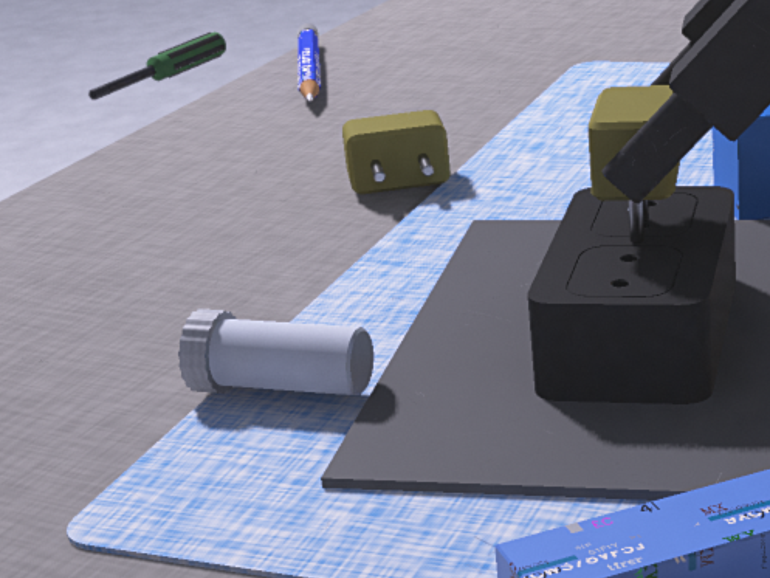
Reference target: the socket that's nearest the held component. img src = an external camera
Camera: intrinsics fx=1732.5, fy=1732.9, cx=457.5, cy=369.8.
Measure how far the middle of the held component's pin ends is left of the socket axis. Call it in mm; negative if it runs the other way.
2.0
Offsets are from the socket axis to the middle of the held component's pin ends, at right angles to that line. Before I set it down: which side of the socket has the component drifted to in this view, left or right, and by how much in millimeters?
Left, 2.0 millimeters
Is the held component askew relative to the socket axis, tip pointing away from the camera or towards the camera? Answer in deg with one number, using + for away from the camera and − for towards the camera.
-1
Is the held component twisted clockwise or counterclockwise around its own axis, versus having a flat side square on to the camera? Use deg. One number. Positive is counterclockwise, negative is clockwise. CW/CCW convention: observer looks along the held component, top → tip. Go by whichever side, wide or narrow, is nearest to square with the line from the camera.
-5
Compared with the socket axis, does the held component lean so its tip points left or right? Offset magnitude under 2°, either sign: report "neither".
neither
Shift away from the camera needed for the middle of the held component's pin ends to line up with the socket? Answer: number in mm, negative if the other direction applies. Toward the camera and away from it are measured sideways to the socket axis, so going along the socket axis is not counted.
15.0
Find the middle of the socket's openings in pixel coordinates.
x=645, y=213
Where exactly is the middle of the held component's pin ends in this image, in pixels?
x=639, y=230
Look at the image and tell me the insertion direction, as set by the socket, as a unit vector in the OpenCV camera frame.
[0.09, 0.90, 0.43]
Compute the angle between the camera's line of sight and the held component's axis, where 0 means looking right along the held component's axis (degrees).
69°
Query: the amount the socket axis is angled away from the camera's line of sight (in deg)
69°
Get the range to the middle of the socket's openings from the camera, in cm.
55.7 cm
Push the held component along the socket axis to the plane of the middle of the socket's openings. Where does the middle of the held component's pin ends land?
x=639, y=231
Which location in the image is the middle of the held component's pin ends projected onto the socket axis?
x=645, y=213
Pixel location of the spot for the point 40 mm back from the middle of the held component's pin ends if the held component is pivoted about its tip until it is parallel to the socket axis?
x=634, y=106
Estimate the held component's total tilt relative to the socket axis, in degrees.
1°
